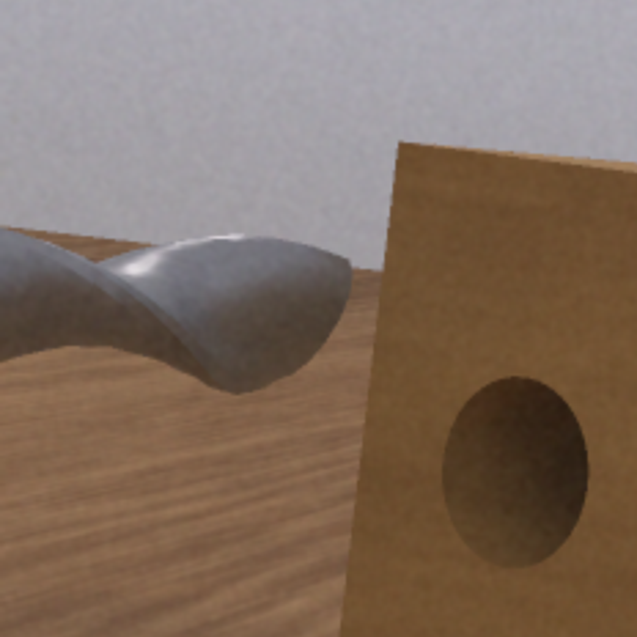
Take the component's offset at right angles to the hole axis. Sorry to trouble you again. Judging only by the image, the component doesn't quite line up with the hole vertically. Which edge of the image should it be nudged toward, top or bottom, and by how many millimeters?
Bottom, 8.4 mm

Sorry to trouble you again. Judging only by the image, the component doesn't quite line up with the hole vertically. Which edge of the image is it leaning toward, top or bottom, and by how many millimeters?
Top, 8.4 mm

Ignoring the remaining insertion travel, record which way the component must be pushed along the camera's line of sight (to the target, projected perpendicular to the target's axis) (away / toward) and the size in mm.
Toward, 13.7 mm

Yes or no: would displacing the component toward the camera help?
Yes

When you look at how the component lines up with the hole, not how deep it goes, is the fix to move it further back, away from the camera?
No
